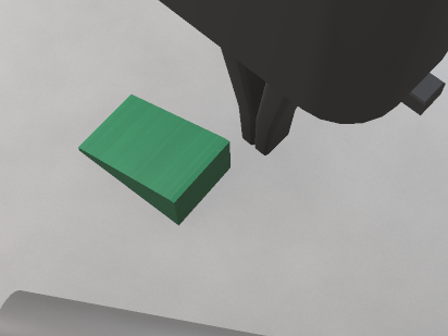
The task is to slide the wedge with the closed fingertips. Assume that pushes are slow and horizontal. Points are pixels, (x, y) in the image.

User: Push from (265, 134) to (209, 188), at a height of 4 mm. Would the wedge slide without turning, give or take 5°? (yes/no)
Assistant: no
